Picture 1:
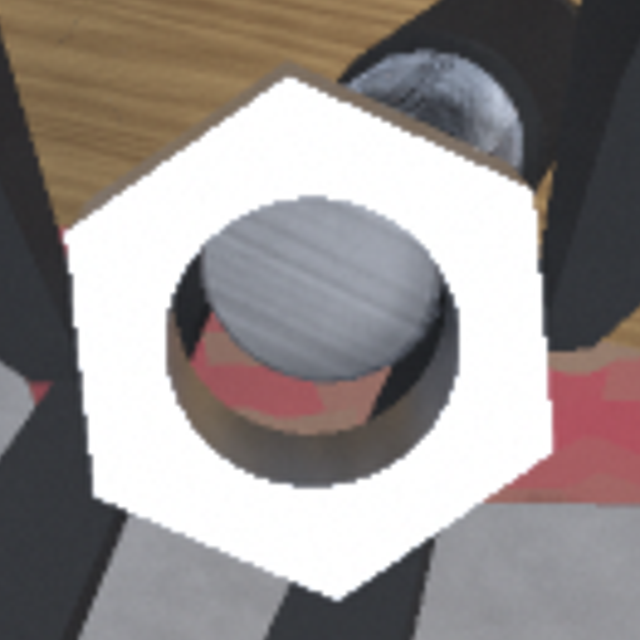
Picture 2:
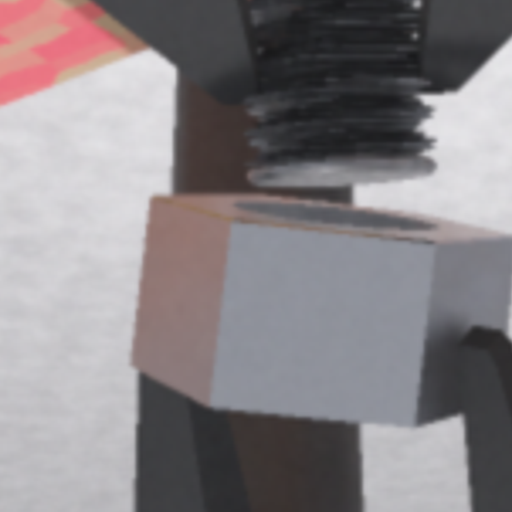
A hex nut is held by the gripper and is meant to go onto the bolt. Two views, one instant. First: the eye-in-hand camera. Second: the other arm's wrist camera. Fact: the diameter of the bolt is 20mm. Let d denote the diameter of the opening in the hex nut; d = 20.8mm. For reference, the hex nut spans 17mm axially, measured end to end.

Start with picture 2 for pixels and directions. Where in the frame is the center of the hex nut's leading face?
(335, 215)
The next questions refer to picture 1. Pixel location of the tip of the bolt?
(318, 265)
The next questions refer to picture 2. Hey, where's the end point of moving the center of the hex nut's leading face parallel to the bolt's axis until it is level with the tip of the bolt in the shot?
(334, 178)
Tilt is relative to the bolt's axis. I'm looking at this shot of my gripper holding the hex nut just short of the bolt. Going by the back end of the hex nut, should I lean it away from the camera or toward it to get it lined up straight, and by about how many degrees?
Toward the camera, 8°
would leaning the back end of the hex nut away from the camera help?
no
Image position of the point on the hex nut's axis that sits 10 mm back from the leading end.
(324, 315)
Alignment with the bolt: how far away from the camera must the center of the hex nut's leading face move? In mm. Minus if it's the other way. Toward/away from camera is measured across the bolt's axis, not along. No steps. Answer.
+2
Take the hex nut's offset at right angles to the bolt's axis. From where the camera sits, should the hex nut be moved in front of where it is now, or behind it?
behind
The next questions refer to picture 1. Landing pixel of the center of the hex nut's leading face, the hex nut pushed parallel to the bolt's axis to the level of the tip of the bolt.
(320, 291)
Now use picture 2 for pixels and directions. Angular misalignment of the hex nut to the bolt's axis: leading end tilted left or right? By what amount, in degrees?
right, 10°
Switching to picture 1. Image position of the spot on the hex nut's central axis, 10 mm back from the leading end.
(312, 325)
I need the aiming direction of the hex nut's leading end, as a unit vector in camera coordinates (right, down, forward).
[-0.09, -0.19, 0.98]
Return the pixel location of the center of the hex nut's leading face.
(310, 301)
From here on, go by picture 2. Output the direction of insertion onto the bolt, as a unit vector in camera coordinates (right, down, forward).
[-0.06, -0.99, 0.14]
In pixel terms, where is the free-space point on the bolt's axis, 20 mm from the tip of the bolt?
(353, 379)
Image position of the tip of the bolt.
(343, 179)
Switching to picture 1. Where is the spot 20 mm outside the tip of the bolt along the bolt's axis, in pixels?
(263, 324)
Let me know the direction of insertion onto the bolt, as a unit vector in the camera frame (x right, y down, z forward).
[0.12, -0.24, 0.96]
